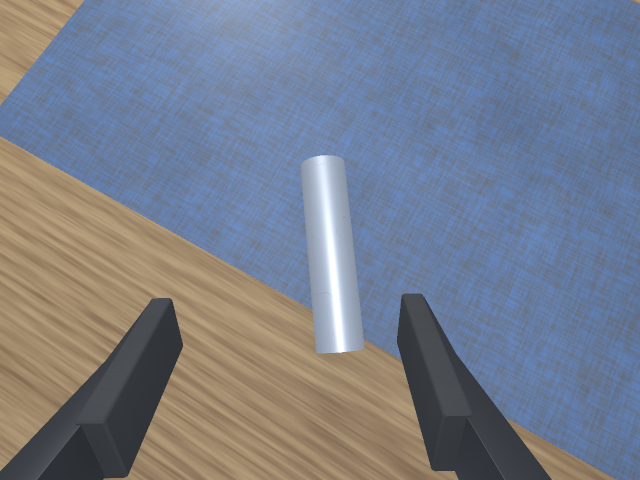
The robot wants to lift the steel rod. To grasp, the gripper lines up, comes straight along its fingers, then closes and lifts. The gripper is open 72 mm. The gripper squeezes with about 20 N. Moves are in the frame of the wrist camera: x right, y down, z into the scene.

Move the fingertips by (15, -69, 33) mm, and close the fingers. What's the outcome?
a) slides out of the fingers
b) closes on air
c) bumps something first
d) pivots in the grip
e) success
b
